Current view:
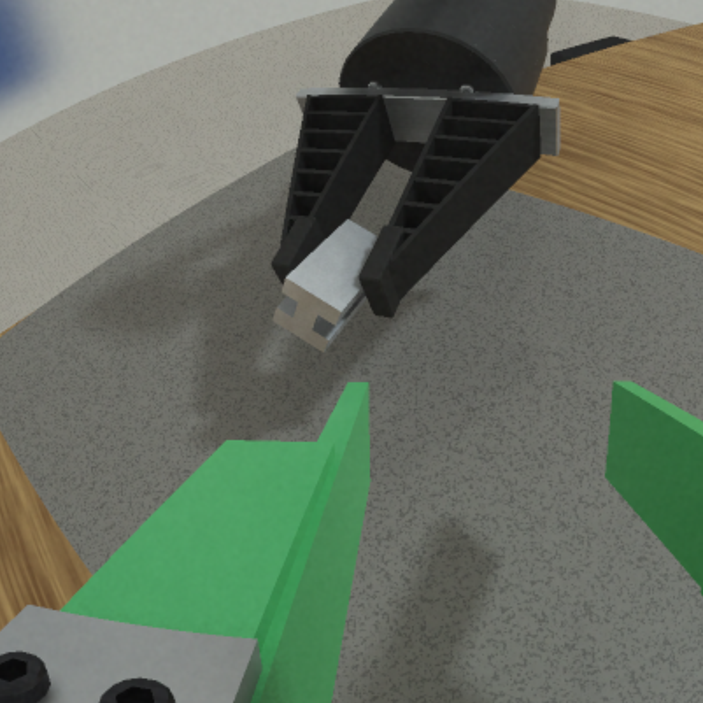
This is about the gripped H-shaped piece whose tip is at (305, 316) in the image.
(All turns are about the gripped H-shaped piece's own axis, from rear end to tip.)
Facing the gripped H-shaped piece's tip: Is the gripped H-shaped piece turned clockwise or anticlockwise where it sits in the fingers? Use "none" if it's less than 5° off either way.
clockwise
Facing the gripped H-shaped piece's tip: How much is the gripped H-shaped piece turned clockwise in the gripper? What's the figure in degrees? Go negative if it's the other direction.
27.2
